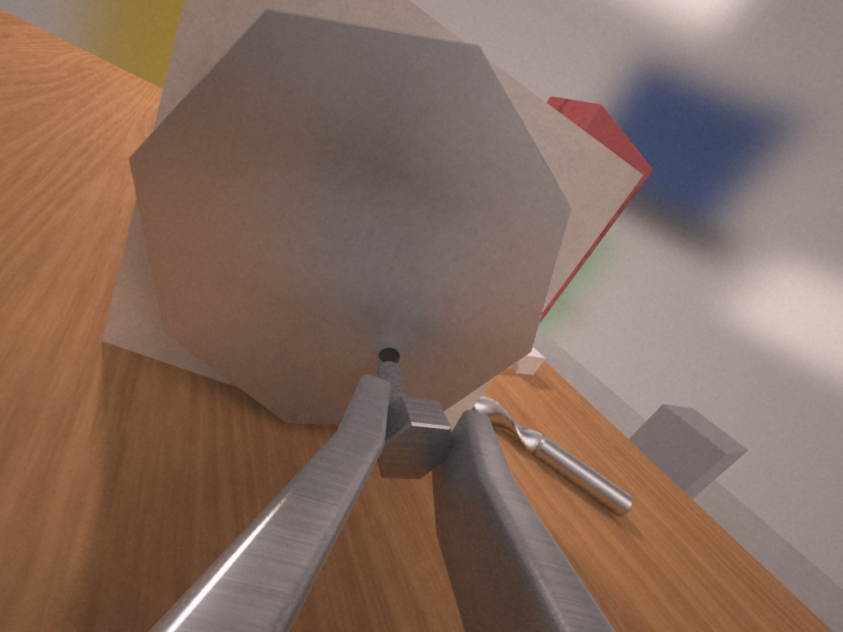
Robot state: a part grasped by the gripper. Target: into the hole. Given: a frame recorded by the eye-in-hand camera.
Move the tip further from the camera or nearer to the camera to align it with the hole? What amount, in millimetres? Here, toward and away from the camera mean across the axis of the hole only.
1.2 mm nearer
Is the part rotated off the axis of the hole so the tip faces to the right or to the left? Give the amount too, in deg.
11° left
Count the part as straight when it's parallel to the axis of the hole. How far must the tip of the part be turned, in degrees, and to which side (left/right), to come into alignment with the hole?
11 degrees, right
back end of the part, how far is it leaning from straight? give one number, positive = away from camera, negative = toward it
+5°
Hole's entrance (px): (388, 357)
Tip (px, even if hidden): (387, 368)
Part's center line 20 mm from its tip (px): (404, 419)
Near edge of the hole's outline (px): (388, 347)
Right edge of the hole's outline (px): (400, 356)
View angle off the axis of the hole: 32°
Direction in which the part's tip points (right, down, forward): [-0.29, -0.49, 0.82]
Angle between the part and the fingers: 17°
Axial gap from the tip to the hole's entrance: 4.0 mm
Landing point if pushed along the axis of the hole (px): (386, 360)
